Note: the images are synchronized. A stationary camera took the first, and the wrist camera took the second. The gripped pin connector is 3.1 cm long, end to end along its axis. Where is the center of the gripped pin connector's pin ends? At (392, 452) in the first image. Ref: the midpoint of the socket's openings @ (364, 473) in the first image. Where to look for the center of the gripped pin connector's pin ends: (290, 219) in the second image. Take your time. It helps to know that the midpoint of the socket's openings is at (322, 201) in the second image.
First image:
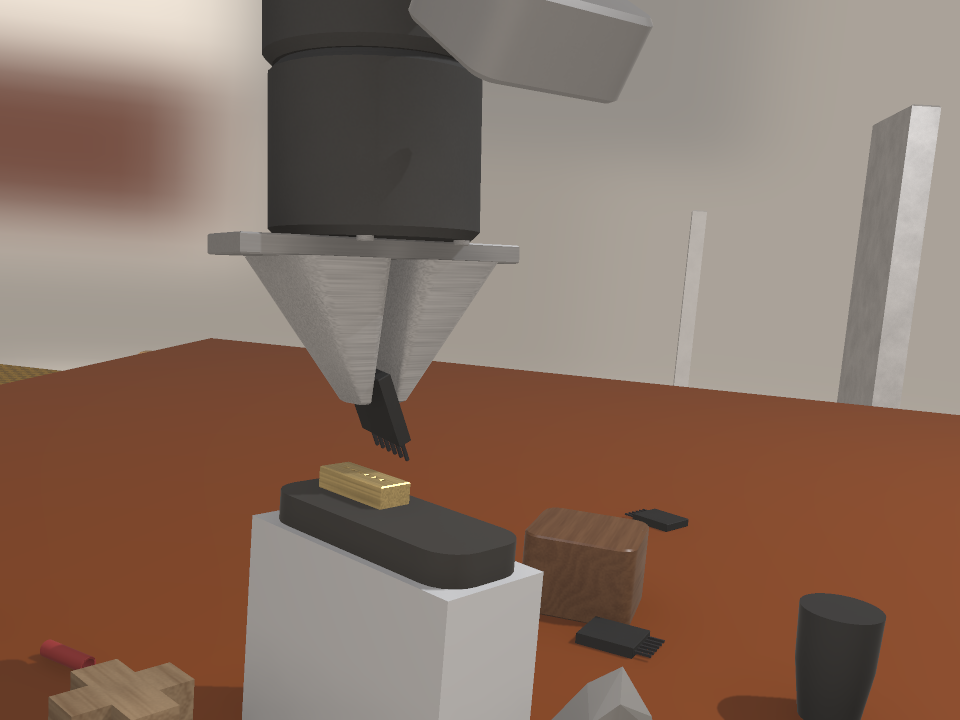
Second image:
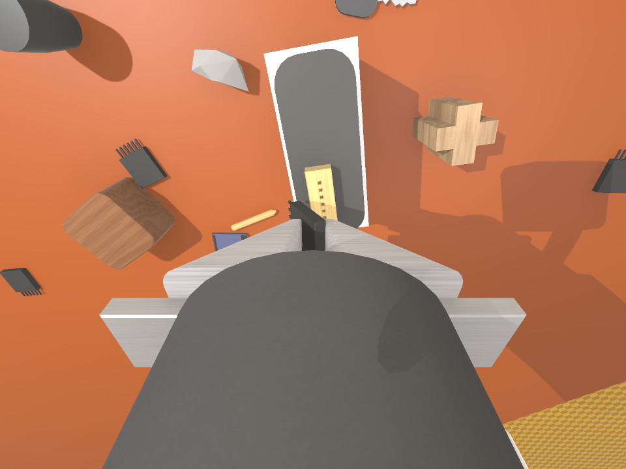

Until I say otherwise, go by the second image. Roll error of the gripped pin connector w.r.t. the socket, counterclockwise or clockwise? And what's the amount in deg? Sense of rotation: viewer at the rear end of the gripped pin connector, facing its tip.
9° clockwise

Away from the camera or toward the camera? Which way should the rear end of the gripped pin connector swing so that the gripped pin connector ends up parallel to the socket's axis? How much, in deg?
7° away

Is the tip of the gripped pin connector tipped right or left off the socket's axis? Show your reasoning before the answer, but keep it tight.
Tip at (290, 219)
30 mm back along its center line: (318, 247)
If it were straight, that would be at (283, 256)
The difference has a component of 34.8 px right
At about 2.68 px/mm, that's 34.8 / 2.68 = 13.0 mm
Its rear end leans asin(13.0 / 30) = 26° that way, so its tip points left
Answer: Left

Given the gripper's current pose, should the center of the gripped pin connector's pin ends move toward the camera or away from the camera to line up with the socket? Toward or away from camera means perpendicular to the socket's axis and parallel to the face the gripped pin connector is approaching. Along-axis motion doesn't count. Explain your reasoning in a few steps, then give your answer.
The second image: tip at (290, 219), socket at (322, 201)
The first image: tip at (392, 452), socket at (364, 473)
Let g be the gap along the axis, d the offset away from the second image's camera, and s the offset to the right in the second image
s ≈ -14.2 mm
In the second image it looks 7.8 mm out along the axis: 0.39 g + 0.91 d + 0.13 s = 7.8
In the first image it looks 7.4 mm out along the axis: 0.97 g + 0.22 d - 0.12 s = 7.4
Solving: g = 3.8 mm, d = 9.0 mm
Answer: Toward
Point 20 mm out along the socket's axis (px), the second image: (323, 220)
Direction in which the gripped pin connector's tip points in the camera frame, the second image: [-0.43, -0.39, 0.81]
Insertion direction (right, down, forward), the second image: [0.01, -0.50, 0.87]
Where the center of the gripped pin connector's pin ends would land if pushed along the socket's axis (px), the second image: (290, 215)
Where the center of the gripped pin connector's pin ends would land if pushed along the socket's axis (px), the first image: (391, 463)

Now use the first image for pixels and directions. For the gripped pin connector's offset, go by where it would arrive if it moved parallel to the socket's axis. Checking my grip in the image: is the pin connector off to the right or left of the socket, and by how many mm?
Right, 8.3 mm
